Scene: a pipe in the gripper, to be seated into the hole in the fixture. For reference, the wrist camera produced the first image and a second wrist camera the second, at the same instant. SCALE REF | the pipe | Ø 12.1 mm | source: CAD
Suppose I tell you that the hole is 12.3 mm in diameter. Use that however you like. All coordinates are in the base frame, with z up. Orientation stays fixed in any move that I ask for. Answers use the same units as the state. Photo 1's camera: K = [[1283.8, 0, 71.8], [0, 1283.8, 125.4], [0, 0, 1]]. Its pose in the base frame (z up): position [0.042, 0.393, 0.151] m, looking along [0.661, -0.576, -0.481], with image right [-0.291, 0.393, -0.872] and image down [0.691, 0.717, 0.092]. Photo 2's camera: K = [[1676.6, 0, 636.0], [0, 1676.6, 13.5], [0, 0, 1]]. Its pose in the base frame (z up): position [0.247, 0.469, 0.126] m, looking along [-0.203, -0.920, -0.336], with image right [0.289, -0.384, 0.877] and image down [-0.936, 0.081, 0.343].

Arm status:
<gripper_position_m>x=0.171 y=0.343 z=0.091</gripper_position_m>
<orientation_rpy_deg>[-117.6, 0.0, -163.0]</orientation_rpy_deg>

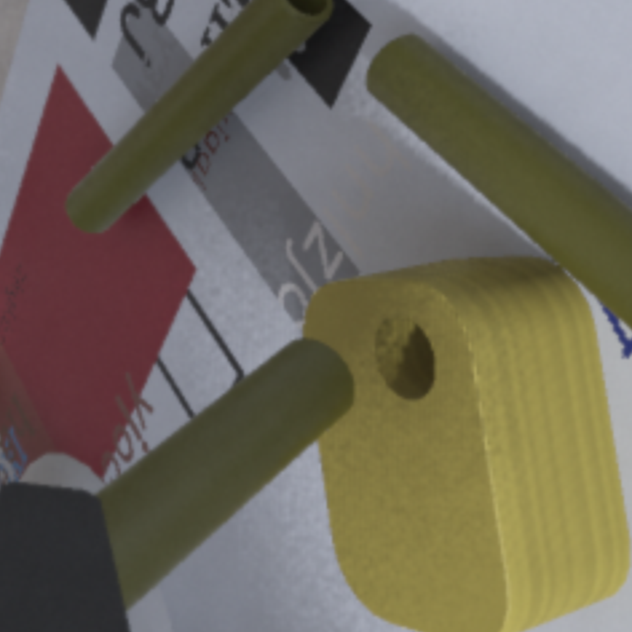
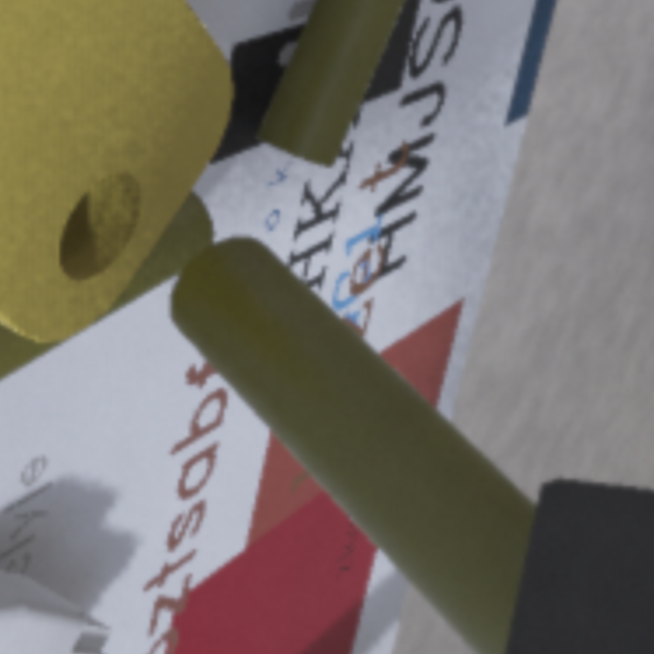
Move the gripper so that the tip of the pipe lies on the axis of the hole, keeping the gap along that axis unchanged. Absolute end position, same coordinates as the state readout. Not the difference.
x=0.171 y=0.343 z=0.091
